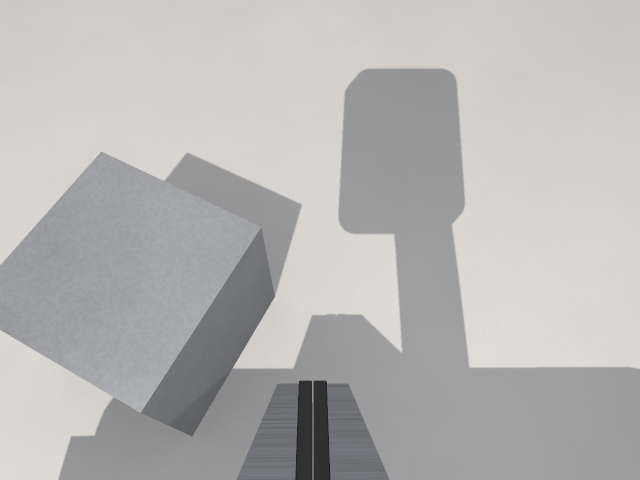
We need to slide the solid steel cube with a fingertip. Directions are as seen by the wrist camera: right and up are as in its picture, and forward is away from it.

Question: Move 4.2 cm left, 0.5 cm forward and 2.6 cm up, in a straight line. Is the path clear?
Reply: No

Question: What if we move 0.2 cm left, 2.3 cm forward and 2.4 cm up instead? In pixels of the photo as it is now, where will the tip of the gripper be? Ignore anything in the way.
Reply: (304, 265)
